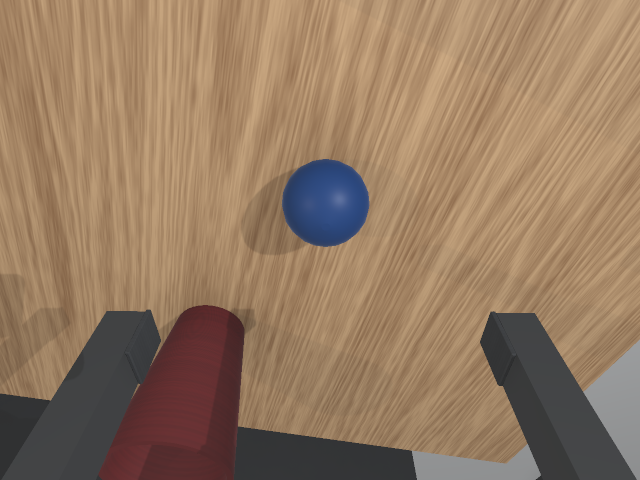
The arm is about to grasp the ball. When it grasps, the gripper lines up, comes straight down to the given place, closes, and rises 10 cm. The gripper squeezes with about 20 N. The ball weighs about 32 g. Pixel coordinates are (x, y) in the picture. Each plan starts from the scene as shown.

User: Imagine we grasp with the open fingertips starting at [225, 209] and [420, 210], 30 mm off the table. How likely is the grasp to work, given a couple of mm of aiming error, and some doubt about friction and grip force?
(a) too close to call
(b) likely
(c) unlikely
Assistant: a

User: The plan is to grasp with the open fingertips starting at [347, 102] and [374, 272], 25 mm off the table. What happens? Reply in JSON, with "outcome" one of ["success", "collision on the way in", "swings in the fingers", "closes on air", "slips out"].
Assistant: {"outcome": "slips out"}

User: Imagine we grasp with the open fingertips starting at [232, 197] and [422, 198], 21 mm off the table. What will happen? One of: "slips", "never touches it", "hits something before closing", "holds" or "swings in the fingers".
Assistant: holds

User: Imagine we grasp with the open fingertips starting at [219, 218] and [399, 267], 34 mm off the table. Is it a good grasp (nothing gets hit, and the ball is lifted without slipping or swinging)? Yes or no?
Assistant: No

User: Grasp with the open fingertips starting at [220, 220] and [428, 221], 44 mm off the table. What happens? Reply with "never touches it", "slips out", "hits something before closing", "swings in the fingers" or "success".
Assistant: slips out

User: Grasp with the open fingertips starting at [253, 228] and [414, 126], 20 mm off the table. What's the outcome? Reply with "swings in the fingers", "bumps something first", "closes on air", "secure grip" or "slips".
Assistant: secure grip
